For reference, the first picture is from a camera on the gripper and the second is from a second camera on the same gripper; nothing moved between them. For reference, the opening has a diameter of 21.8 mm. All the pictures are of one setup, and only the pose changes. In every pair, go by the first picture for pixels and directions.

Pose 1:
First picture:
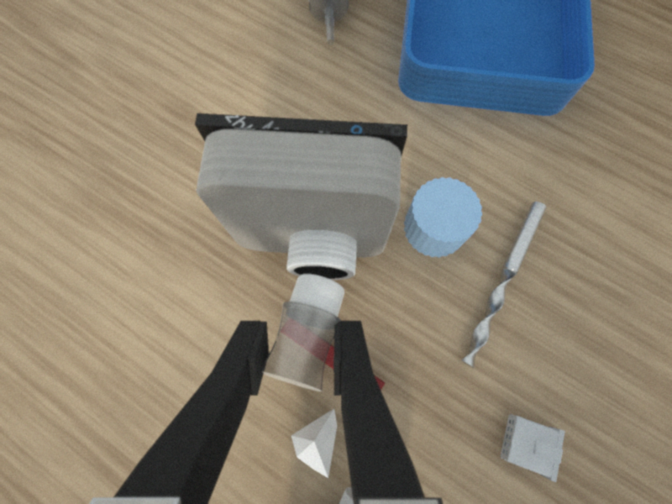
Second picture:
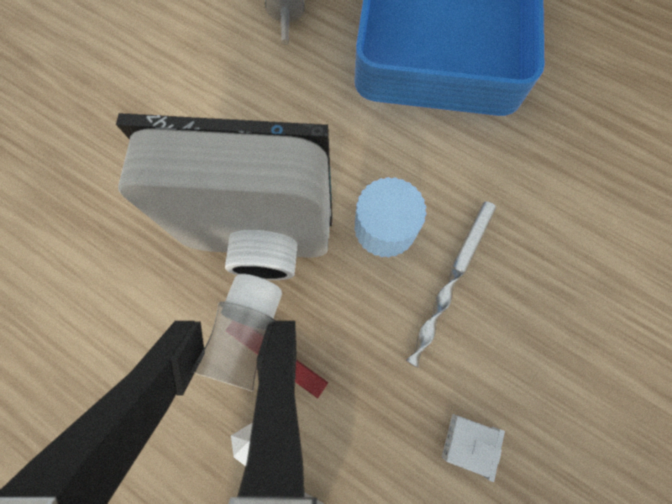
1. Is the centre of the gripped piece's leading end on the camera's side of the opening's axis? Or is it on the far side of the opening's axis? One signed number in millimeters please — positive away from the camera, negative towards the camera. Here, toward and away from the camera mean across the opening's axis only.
-2
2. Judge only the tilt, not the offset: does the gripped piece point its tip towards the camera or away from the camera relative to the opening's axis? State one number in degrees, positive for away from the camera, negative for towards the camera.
+5.8
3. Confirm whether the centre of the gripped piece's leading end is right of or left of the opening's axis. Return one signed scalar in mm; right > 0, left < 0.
+1

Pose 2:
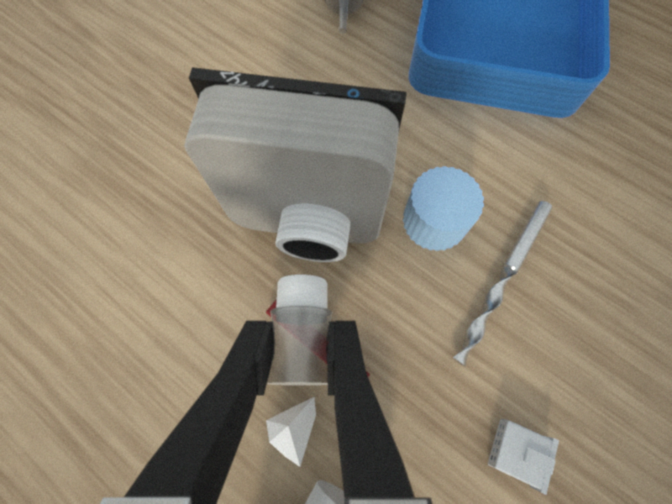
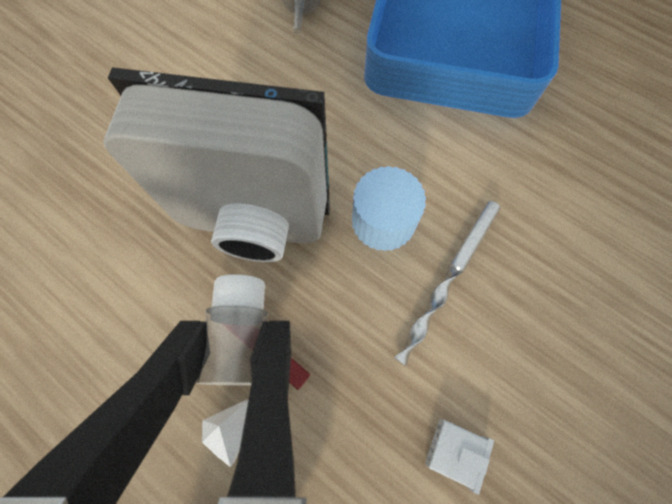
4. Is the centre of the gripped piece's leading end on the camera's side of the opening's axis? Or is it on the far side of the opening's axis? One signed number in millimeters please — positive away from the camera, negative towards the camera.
+6
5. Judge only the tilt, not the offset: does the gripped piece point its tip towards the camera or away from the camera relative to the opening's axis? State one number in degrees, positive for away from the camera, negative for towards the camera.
+2.5
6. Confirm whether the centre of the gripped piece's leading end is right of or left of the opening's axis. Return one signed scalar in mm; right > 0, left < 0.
-1

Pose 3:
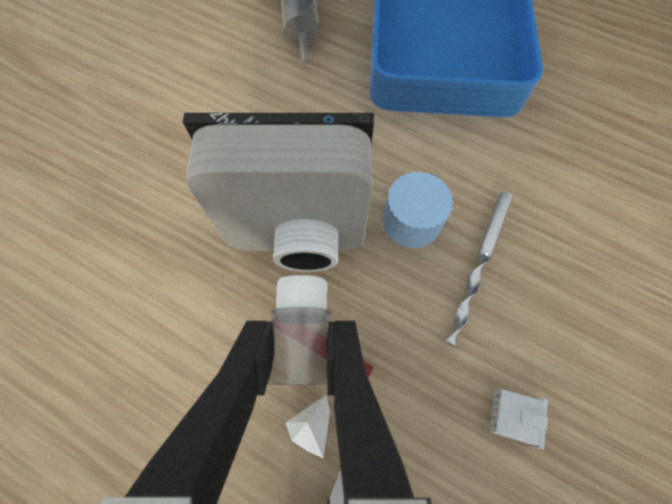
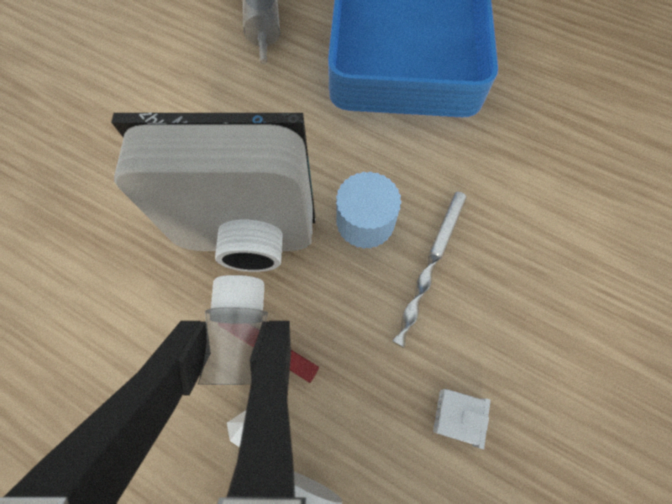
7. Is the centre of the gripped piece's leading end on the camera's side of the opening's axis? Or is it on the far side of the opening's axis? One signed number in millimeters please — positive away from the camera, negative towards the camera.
-11
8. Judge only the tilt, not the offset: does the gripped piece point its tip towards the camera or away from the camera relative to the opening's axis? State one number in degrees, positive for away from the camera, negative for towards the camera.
-3.8
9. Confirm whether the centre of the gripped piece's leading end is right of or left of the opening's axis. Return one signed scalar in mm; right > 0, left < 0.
-1

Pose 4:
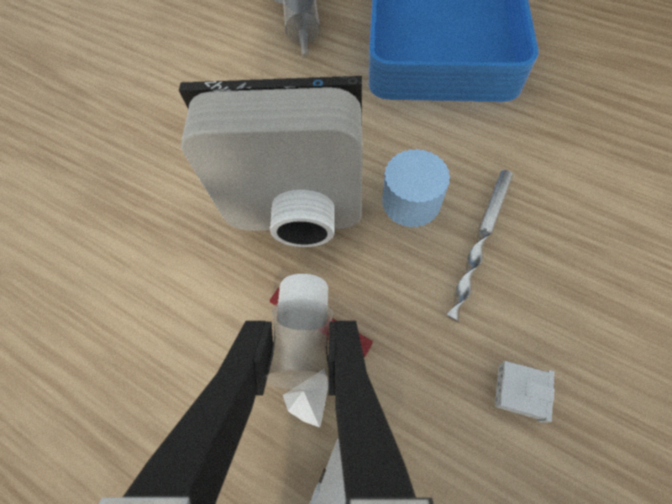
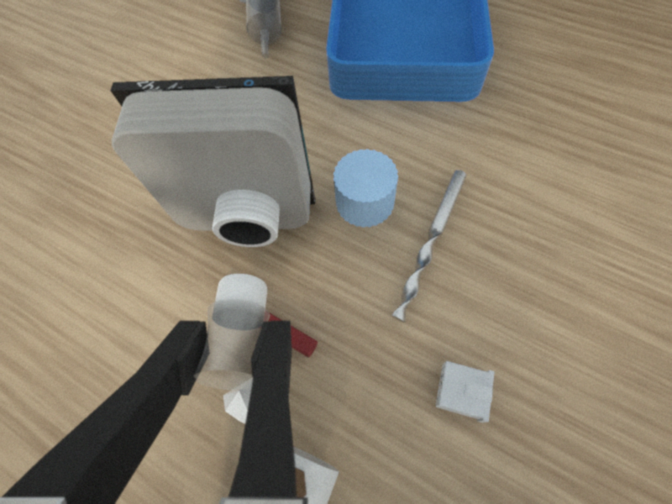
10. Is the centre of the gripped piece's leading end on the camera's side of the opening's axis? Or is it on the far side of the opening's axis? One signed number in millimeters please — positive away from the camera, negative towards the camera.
-1
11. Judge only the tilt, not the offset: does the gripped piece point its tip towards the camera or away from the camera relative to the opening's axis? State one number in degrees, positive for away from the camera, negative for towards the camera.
+8.8
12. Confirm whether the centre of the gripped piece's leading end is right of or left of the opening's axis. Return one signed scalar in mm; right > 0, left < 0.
+2

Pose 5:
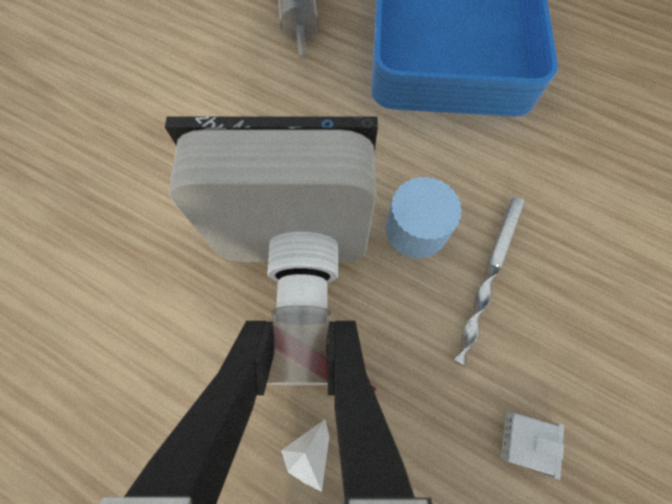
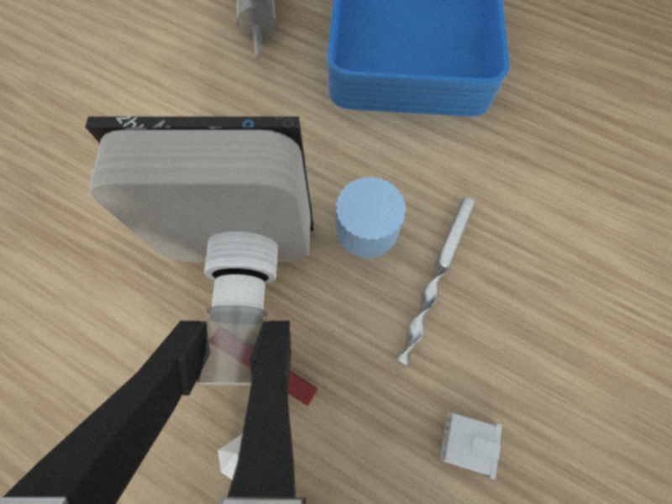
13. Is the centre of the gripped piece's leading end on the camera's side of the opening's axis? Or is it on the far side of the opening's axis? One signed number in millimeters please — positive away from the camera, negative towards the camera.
0
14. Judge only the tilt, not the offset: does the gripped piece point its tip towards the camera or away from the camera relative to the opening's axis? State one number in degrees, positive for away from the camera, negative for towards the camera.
0.0
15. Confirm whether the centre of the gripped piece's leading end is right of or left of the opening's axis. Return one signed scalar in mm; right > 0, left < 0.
0
